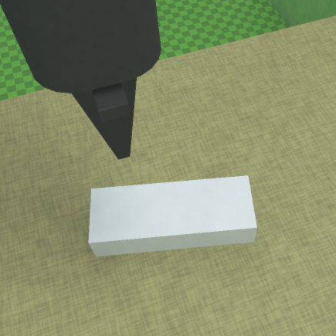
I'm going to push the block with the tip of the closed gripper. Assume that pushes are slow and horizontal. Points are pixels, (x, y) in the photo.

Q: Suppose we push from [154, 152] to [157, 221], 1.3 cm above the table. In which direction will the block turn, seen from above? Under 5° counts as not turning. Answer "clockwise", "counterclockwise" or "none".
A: counterclockwise
